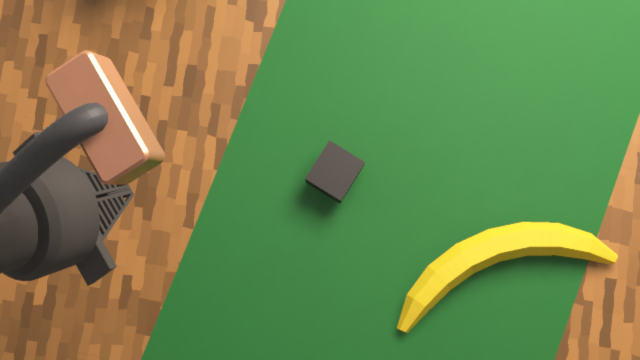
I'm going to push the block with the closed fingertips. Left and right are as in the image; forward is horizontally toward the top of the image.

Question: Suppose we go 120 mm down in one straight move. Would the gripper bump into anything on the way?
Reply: No.
